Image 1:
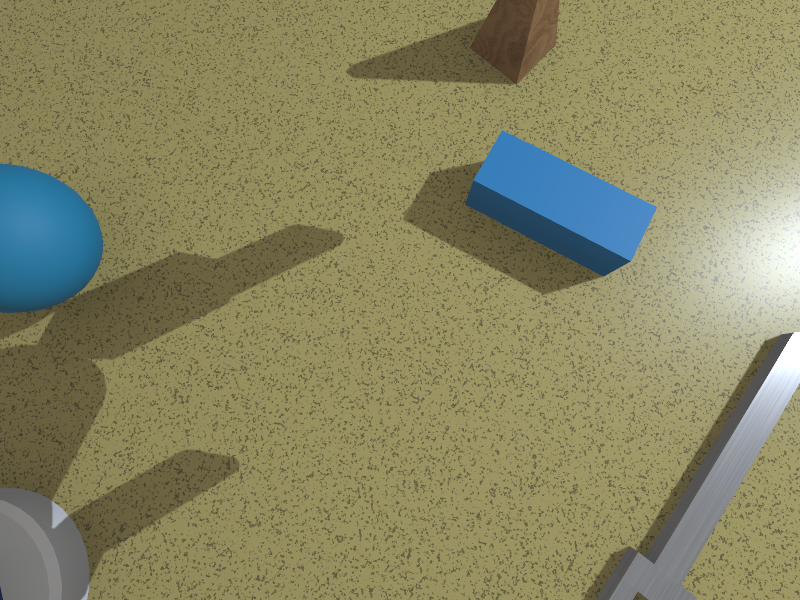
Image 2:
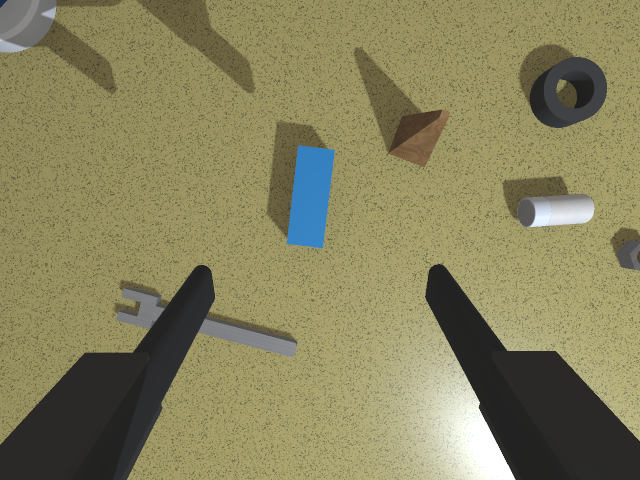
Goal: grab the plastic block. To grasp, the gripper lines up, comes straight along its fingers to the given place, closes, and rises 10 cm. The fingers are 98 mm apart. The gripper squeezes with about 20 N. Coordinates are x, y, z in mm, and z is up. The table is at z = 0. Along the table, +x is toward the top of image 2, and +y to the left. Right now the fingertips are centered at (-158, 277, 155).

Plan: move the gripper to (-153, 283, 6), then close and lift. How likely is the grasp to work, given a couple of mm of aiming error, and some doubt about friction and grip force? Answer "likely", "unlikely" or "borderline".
likely
